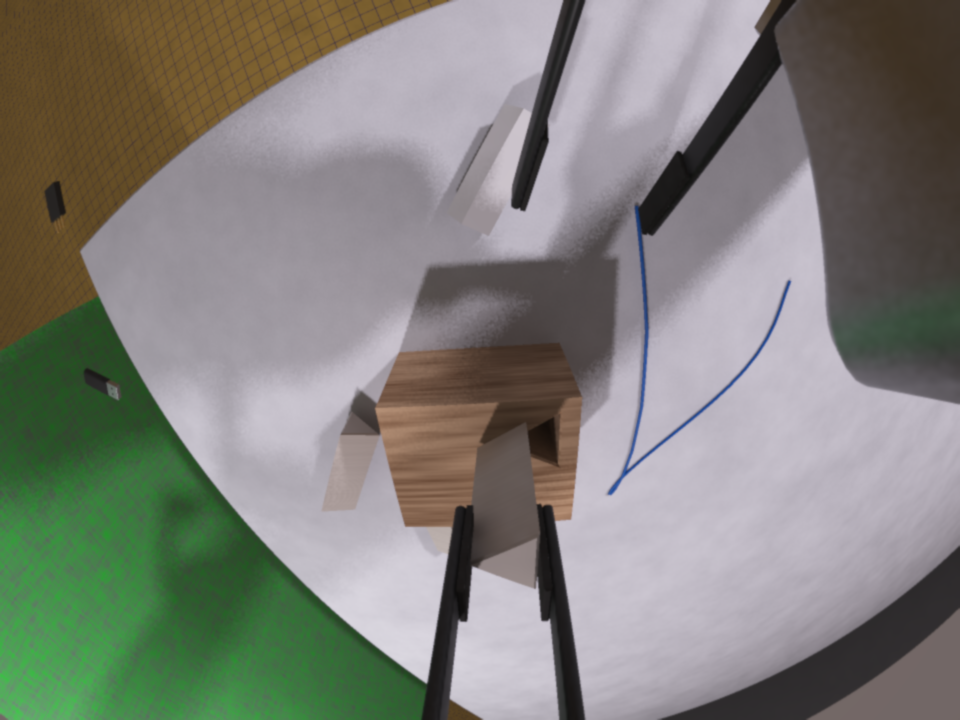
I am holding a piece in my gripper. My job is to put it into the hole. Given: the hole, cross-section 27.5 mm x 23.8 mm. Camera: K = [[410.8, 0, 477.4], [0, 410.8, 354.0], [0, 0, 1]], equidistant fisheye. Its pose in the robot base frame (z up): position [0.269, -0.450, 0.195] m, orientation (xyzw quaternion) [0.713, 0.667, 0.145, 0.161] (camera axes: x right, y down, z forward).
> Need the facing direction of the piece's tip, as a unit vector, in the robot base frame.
[0.15, 0.03, -0.99]
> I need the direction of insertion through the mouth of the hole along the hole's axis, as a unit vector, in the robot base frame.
[0.00, 0.00, -1.00]
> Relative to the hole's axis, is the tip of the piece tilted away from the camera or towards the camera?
away
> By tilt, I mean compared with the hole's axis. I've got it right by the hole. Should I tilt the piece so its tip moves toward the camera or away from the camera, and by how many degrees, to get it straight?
Tip toward the camera, 9°
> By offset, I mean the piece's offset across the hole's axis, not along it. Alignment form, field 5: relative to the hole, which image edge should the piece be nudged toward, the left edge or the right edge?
Right edge
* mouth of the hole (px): (541, 442)
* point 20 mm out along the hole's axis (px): (547, 473)
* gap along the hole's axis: 1.5 mm
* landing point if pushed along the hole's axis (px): (509, 444)
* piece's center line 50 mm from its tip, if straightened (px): (517, 537)
